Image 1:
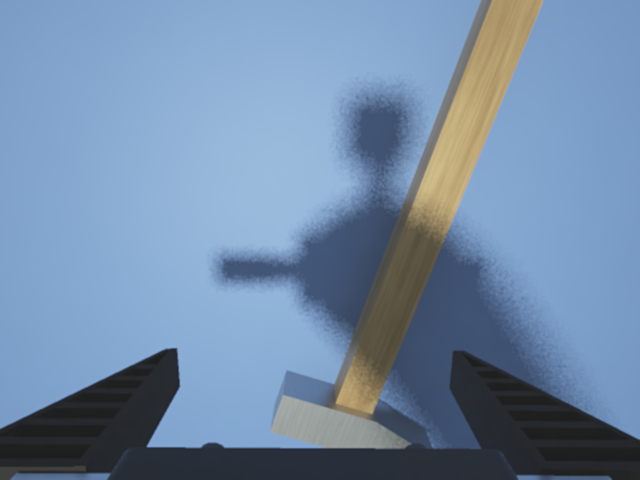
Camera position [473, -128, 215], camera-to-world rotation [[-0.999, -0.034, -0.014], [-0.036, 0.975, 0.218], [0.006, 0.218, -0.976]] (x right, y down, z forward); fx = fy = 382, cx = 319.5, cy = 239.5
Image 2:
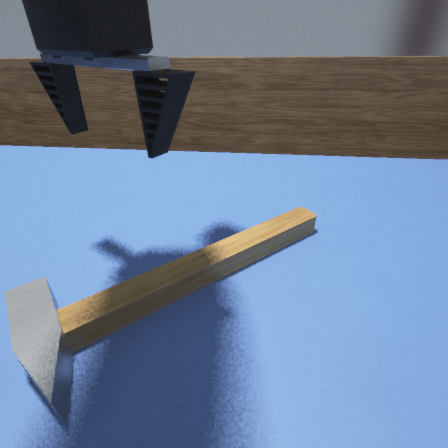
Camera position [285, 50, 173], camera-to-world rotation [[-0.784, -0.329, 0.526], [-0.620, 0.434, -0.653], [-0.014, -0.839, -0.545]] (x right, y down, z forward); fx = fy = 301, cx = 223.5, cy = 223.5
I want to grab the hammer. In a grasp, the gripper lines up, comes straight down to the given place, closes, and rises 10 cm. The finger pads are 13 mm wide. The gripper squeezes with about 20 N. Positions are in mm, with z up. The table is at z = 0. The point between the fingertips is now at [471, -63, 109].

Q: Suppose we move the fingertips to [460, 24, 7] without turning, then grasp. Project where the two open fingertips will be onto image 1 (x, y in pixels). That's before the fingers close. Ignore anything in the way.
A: [261, 405] and [397, 406]

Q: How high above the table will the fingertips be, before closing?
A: 7 mm

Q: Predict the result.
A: It's held firmly, and lifts cleanly.

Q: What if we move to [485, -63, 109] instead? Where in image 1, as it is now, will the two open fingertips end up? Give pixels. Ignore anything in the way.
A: [136, 366] and [408, 368]

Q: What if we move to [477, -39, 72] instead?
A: [199, 370] and [401, 371]
